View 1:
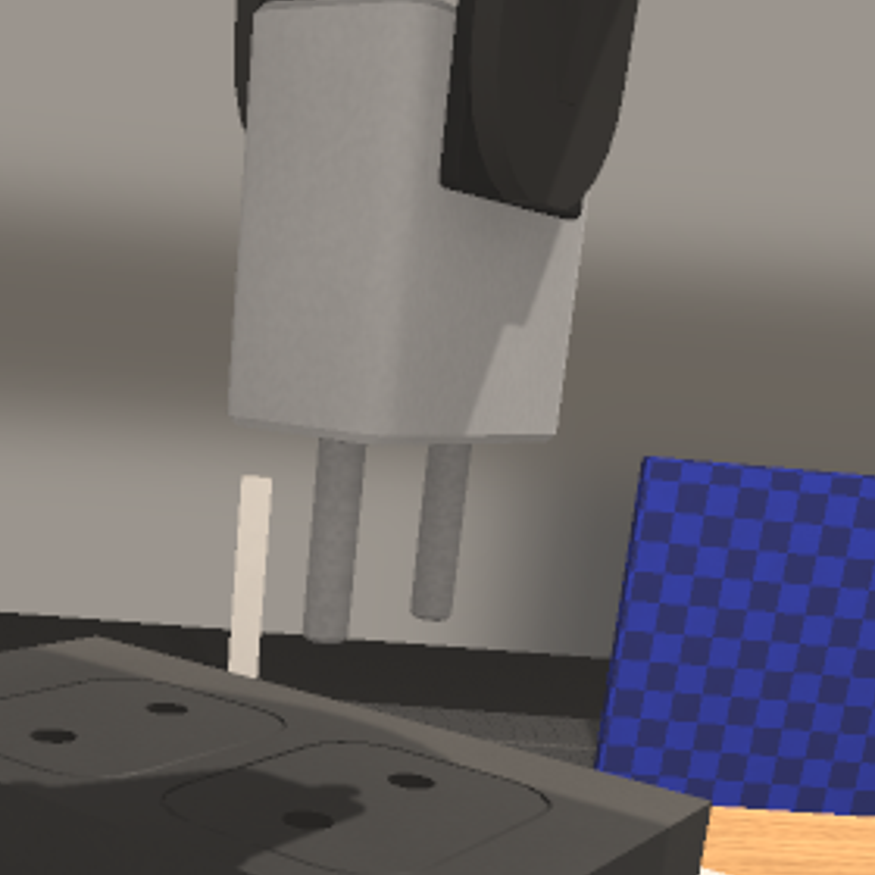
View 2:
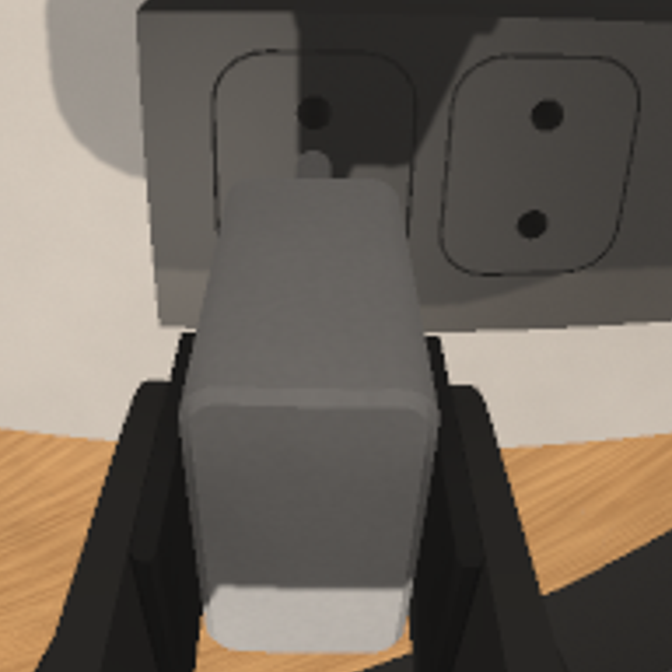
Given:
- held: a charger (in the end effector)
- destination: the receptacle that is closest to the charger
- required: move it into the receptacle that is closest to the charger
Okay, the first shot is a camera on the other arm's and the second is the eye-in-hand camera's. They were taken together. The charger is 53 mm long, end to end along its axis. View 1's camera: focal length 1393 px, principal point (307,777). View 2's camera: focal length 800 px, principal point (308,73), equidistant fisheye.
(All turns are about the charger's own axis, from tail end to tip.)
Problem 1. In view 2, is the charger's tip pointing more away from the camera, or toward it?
away
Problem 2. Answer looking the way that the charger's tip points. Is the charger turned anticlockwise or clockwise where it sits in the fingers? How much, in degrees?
0°
